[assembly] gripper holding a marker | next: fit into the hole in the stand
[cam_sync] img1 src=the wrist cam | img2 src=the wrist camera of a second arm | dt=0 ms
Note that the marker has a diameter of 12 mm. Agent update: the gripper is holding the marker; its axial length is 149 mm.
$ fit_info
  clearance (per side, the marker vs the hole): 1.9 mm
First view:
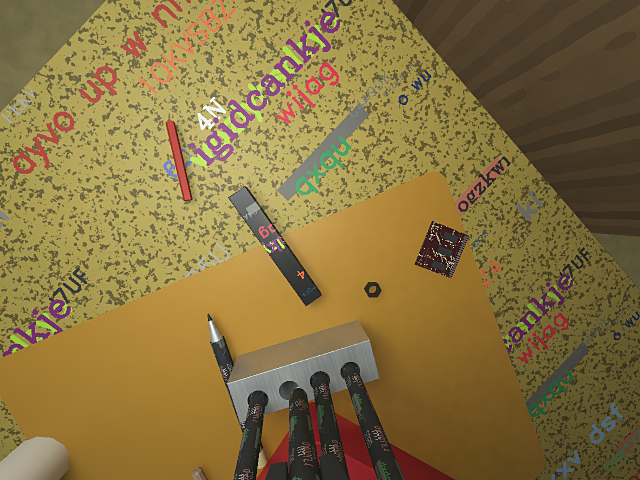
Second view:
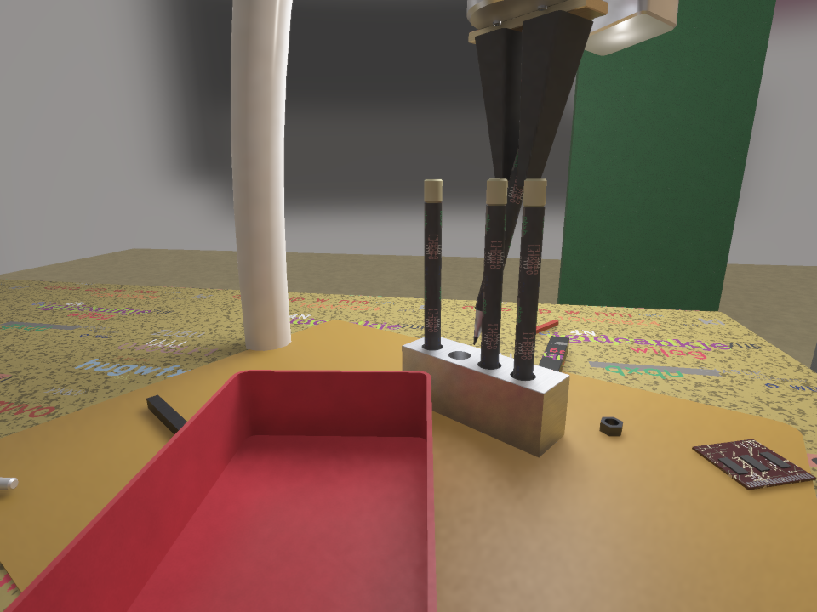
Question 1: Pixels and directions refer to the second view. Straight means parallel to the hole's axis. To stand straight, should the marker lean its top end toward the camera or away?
toward
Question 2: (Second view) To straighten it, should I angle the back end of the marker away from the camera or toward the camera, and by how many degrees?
Toward the camera, 11 degrees
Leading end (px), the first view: [297, 386]
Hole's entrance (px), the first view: [289, 390]
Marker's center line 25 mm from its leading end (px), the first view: [298, 398]
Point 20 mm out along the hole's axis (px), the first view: [289, 408]
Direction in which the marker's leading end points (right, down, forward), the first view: [-0.10, 0.20, 0.98]
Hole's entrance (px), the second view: [459, 355]
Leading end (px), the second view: [474, 344]
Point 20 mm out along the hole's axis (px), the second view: [460, 327]
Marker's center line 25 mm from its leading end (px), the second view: [483, 309]
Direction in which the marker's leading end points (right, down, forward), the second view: [-0.24, 0.96, 0.12]
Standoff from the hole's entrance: 8 mm
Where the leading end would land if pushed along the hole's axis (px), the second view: [473, 355]
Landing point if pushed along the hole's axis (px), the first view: [297, 380]
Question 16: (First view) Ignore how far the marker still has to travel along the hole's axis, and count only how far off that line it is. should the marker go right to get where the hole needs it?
no
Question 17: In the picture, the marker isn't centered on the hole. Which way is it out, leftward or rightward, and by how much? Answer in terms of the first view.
Rightward, 6 mm
